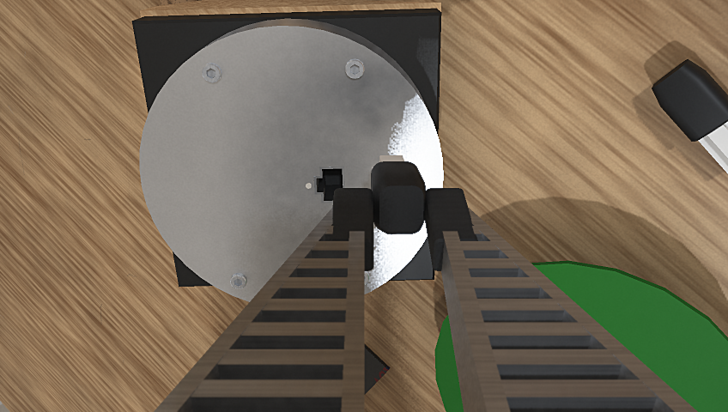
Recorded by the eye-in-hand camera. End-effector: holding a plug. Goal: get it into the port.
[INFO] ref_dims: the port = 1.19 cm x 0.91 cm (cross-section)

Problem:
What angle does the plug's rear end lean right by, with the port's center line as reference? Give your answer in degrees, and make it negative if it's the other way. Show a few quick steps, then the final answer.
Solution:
Tip at (390, 174)
30 mm back along its center line: (399, 203)
If it were straight, that would be at (397, 218)
The difference has a component of 1.9 px right
At about 4.07 px/mm, that's 1.9 / 4.07 = 0.5 mm
Its rear end leans asin(0.5 / 30) = 1° that way, so its tip points left
=> 1
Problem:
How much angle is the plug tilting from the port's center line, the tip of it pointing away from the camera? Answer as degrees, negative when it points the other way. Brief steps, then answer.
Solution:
Tip at (390, 174)
30 mm back along its center line: (399, 203)
If it were straight, that would be at (397, 218)
The difference has a component of 14.2 px towards the camera
At about 3.71 px/mm, that's 14.2 / 3.71 = 3.8 mm
Its rear end leans asin(3.8 / 30) = 7° that way, so its tip points away from the camera
=> 7
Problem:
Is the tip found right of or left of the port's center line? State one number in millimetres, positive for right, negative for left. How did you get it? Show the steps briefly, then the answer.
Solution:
Tip at (390, 174), port at (332, 184)
Gap along the axis ≈ 29.3 mm
Pushed straight in, it lands at (386, 143)
Its miss has a component of 53.9 px right
Scale that way ≈ 2.92 px/mm
Offset = 53.9 / 2.92 = 18.5 mm
=> 18.5
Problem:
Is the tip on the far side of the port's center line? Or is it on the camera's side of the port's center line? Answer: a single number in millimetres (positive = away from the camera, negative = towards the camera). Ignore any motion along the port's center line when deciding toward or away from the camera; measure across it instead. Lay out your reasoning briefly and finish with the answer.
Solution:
Tip at (390, 174), port at (332, 184)
Gap along the axis ≈ 29.3 mm
Pushed straight in, it lands at (386, 143)
Its miss has a component of 40.4 px towards the camera
Scale that way ≈ 2.75 px/mm
Offset = 40.4 / 2.75 = 14.7 mm
=> -14.7
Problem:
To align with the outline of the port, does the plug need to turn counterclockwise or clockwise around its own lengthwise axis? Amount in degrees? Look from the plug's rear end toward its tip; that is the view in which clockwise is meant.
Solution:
1 degree counterclockwise
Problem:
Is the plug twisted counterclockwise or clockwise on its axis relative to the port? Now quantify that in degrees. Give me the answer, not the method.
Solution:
1 degree clockwise
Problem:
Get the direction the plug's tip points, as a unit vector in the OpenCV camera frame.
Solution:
[-0.03, -0.29, 0.96]
